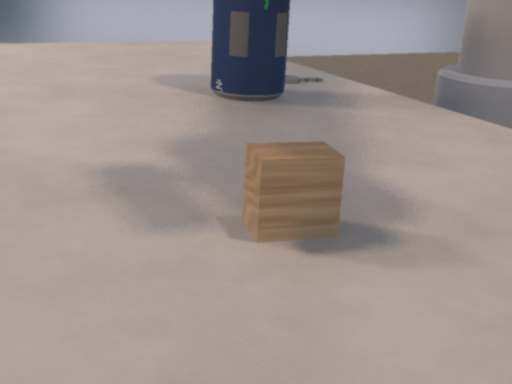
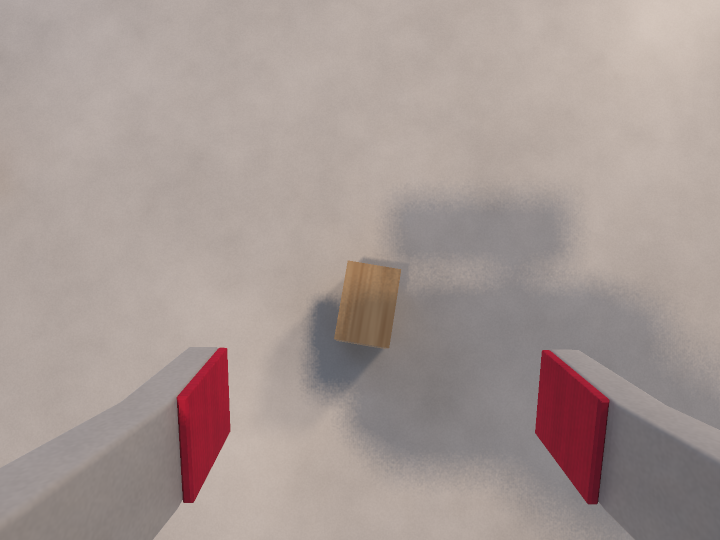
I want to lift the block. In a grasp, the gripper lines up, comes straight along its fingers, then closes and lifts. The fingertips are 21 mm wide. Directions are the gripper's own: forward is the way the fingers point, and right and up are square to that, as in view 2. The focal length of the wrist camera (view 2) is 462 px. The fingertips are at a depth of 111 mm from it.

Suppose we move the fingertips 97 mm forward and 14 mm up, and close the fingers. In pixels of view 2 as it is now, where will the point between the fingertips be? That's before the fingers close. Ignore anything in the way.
[372, 266]

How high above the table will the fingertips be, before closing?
10 mm

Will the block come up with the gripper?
Yes
